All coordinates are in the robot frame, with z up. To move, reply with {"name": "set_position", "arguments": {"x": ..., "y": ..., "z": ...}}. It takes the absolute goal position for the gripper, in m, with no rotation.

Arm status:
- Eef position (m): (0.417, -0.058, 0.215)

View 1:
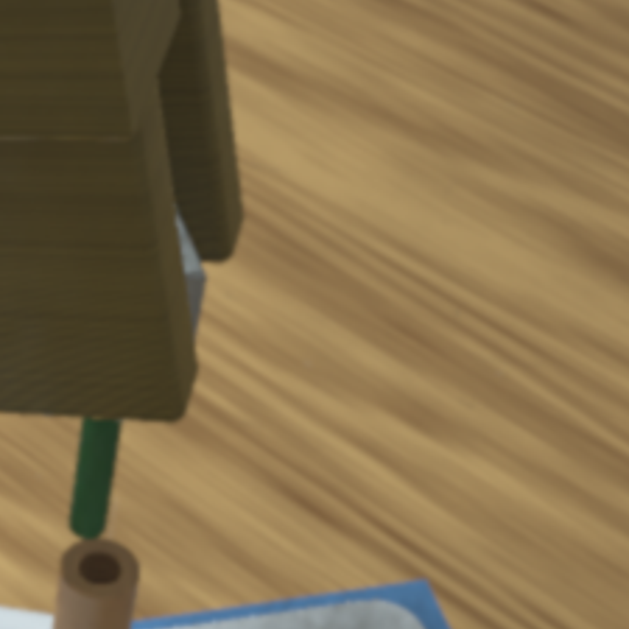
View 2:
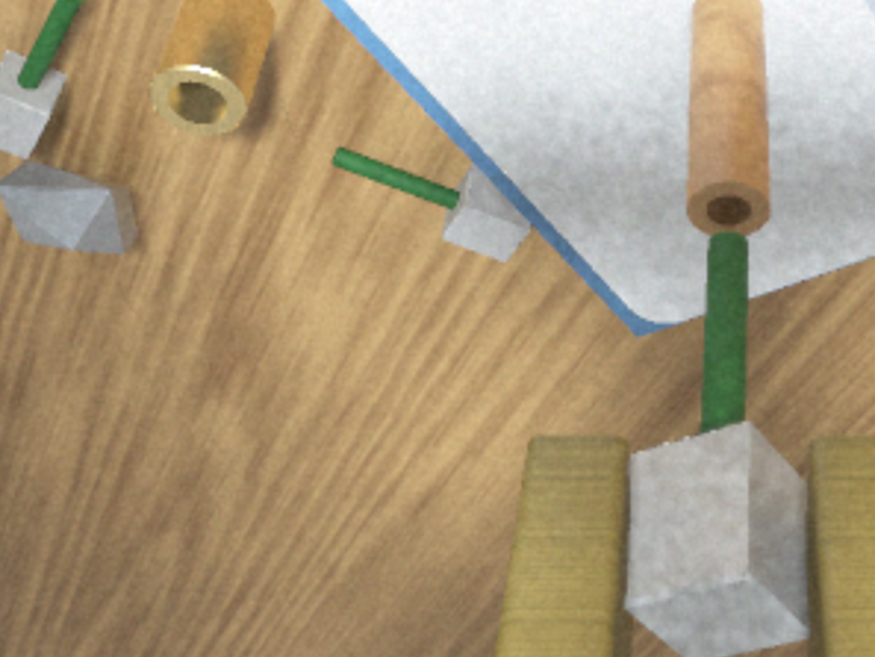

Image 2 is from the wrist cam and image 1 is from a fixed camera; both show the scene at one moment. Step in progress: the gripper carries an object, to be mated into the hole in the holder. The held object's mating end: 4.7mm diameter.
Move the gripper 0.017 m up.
{"name": "set_position", "arguments": {"x": 0.417, "y": -0.058, "z": 0.232}}

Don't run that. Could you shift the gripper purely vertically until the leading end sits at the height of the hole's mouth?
{"name": "set_position", "arguments": {"x": 0.417, "y": -0.058, "z": 0.208}}
